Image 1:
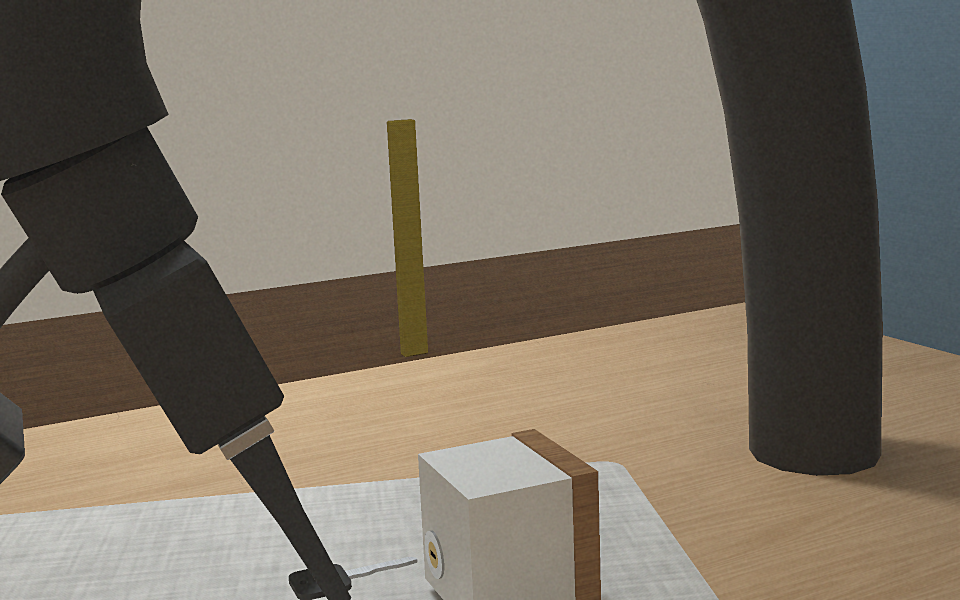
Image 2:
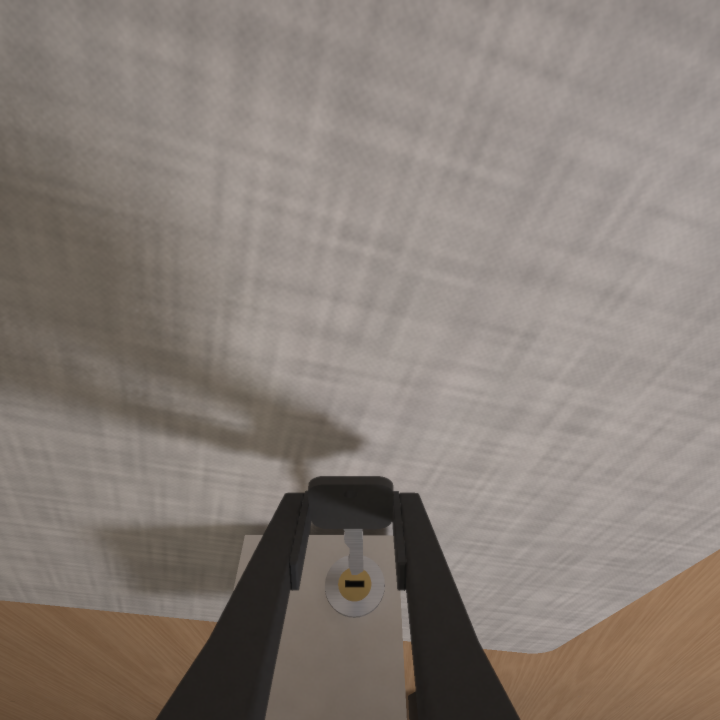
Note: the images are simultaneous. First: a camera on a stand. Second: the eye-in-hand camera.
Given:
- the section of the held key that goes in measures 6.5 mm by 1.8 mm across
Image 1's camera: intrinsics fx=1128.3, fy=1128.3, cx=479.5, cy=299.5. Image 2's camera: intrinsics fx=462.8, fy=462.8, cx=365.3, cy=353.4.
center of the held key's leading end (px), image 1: [416, 560]
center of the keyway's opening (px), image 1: [433, 554]
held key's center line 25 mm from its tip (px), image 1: [364, 571]
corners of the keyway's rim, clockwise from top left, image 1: [430, 549], [435, 555], [436, 560], [430, 554]
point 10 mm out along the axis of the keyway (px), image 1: [412, 559]
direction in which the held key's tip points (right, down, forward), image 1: [0.92, -0.13, 0.37]
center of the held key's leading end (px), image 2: [354, 572]
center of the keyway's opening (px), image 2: [354, 583]
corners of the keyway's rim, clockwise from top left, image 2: [345, 580], [364, 580], [364, 587], [344, 587]
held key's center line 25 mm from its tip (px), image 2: [352, 538]
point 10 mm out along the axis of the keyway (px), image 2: [354, 572]
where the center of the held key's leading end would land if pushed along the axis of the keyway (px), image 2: [354, 581]
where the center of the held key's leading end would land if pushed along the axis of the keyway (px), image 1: [433, 556]
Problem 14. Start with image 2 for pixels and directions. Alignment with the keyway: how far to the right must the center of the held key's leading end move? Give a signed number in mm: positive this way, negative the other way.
-0.1
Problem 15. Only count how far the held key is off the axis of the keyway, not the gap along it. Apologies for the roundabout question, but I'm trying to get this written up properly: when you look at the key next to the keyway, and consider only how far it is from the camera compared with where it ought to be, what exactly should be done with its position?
Move it closer to the camera
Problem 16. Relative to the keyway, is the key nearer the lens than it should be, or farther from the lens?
Farther
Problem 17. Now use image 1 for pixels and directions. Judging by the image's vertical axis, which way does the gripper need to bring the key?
Up
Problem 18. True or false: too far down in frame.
True
